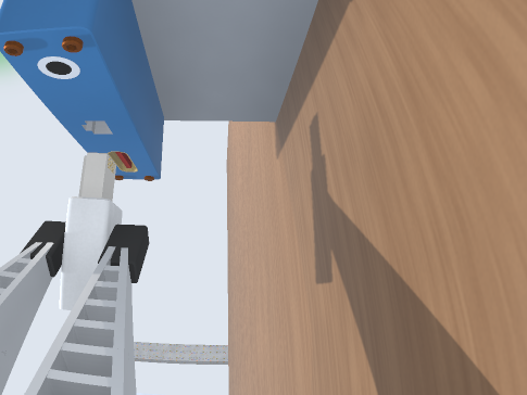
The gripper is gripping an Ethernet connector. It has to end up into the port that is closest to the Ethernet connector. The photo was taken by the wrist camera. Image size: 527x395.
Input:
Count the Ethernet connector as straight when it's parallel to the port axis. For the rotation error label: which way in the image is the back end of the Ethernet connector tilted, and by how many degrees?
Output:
Left, 2°

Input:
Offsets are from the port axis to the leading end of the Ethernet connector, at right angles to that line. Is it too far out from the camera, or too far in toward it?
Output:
Too far in toward the camera, 6.5 mm.

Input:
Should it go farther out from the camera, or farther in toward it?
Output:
Farther out from the camera, 6.5 mm.

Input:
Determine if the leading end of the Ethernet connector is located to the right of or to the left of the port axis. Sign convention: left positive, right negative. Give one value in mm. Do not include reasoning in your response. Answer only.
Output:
-2.3

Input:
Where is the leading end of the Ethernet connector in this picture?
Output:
(102, 158)

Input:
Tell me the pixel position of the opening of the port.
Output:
(99, 127)

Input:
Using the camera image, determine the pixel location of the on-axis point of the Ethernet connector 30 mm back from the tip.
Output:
(92, 251)

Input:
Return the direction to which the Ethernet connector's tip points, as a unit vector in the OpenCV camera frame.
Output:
[0.03, -0.93, 0.36]

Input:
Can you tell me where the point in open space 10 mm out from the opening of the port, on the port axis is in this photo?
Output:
(95, 154)

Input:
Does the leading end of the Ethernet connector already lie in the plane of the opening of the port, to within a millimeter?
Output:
no

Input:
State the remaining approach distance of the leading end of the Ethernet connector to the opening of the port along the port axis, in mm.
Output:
13.0 mm

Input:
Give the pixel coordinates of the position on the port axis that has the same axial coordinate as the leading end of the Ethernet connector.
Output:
(94, 163)

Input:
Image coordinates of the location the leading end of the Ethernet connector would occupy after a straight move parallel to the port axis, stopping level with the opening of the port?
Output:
(106, 121)

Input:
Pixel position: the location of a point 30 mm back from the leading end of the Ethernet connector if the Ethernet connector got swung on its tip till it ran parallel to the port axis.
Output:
(95, 251)
